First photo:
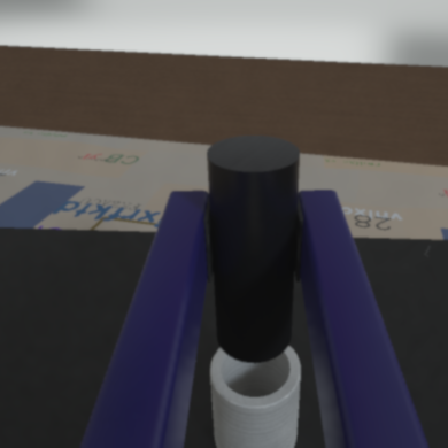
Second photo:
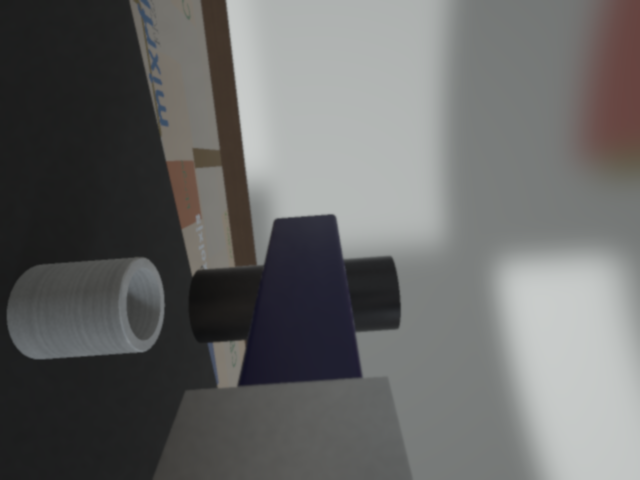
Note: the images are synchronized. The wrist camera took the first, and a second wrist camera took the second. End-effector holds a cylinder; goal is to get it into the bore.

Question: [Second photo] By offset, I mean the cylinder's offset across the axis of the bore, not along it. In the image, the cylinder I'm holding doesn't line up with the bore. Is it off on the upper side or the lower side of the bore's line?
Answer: lower
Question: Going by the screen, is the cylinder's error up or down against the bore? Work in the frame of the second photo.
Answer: The error is down on the screen.
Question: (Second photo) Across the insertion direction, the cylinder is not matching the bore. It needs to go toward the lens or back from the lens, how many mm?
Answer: Back from the lens, 3.6 mm.
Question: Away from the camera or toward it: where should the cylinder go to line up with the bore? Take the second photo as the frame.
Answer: Away from it
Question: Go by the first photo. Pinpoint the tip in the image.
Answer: (254, 332)
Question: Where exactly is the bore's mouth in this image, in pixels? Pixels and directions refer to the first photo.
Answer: (255, 366)
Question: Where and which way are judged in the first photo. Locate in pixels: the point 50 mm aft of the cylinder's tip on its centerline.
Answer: (253, 180)
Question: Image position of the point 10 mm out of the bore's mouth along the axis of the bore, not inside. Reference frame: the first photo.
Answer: (255, 343)
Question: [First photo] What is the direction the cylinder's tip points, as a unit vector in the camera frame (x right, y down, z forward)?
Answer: [0.00, 0.90, 0.44]
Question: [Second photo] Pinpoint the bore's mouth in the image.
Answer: (145, 303)
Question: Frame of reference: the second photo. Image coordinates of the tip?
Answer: (201, 305)
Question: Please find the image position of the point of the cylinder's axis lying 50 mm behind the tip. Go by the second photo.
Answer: (367, 293)
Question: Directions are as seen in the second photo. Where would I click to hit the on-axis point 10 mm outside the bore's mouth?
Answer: (176, 301)
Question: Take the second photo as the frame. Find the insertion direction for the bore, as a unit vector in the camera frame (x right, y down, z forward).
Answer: [-1.00, 0.08, 0.02]
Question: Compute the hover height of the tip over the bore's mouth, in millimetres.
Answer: 18.9 mm
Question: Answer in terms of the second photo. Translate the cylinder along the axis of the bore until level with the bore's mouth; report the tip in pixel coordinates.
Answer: (139, 310)
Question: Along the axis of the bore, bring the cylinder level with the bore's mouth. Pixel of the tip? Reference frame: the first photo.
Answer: (254, 377)
